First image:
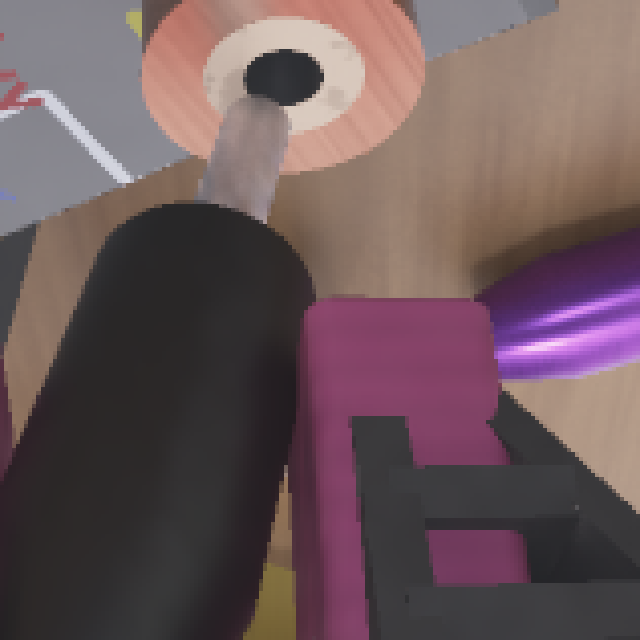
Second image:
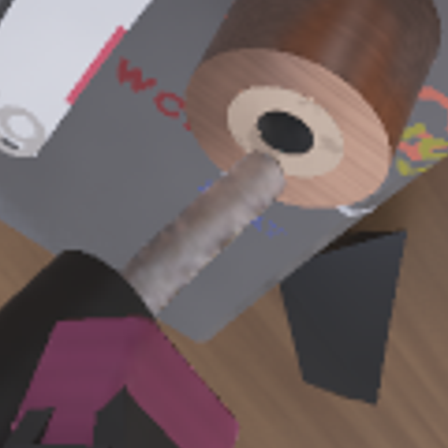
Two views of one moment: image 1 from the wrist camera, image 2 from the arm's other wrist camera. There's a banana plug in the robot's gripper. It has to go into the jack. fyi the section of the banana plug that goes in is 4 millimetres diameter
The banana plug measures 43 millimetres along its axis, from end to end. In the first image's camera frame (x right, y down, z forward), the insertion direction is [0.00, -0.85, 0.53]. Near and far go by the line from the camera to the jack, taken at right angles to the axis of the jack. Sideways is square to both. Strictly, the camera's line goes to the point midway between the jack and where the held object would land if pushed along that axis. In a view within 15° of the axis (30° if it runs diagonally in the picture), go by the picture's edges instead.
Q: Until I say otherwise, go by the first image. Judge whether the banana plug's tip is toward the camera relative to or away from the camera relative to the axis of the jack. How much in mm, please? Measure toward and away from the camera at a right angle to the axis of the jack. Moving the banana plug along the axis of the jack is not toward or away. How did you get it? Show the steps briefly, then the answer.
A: The first image: tip at (258, 121), jack at (283, 78)
The second image: tip at (269, 169), jack at (285, 132)
Let g be the gap along the axis, d the offset away from the first image's camera, and s the offset to the right in the first image
s ≈ -1.7 mm
In the first image it looks 2.4 mm out along the axis: 0.7 g + 0.72 d + 0.01 s = 2.4
In the second image it looks 0.1 mm across the axis (right is positive): 0.77 d + 0.64 s = 0.1
Solving: g = 1.9 mm, d = 1.5 mm
Answer: Away, 1.5 mm
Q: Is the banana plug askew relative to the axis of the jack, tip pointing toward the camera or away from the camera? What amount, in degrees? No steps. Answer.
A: Away, 18°
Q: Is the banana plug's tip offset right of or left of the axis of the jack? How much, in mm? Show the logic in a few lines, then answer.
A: Tip at (258, 121), jack at (283, 78)
Gap along the axis ≈ 1.9 mm
Pushed straight in, it lands at (256, 98)
Its miss has a component of 28.5 px left
Scale that way ≈ 17.0 px/mm
Offset = 28.5 / 17.0 = 1.7 mm
Answer: Left, 1.7 mm
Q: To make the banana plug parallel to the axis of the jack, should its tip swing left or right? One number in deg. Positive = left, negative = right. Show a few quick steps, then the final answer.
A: Tip at (258, 121)
30 mm back along its center line: (150, 467)
If it were straight, that would be at (286, 595)
The difference has a component of 118.3 px left
At about 22.74 px/mm, that's 118.3 / 22.74 = 5.2 mm
Its rear end leans asin(5.2 / 30) = 10° that way, so its tip points right
Answer: 10
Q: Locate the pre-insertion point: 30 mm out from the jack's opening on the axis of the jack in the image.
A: (319, 542)
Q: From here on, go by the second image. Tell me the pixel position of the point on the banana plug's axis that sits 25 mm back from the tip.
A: (40, 390)
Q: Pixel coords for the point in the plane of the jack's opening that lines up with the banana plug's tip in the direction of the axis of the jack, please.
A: (278, 150)
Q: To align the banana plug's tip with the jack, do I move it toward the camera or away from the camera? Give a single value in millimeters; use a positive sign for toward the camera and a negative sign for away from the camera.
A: 2.2
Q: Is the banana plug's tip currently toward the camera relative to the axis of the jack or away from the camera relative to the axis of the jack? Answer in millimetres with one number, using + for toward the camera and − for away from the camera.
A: -2.2
